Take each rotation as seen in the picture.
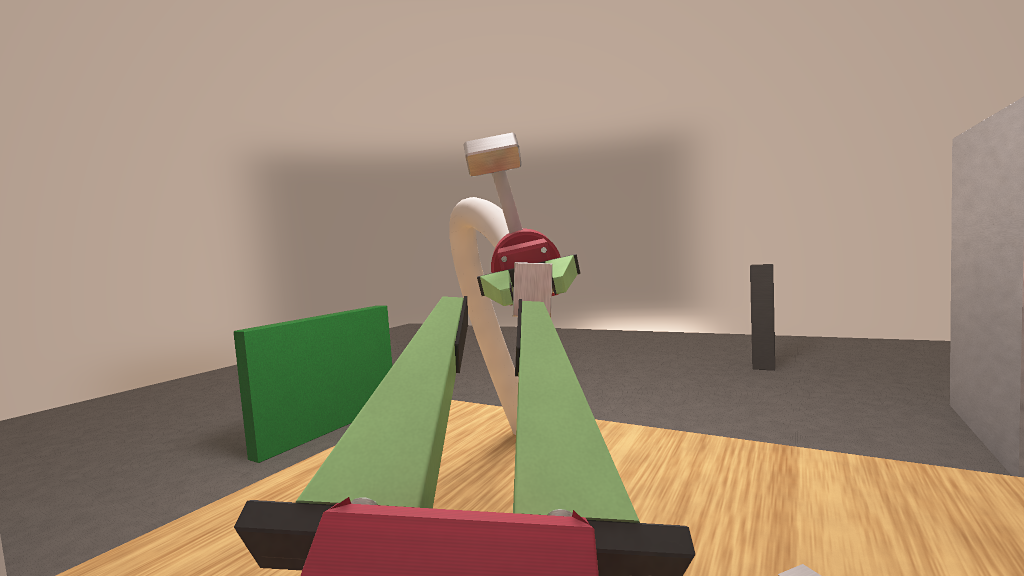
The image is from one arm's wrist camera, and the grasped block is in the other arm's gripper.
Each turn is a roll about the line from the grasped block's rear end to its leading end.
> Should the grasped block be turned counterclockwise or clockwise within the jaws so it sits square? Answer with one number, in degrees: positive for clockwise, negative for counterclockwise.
-15
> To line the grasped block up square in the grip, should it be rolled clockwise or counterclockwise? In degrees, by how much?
counterclockwise, 15°
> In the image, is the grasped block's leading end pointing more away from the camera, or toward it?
toward
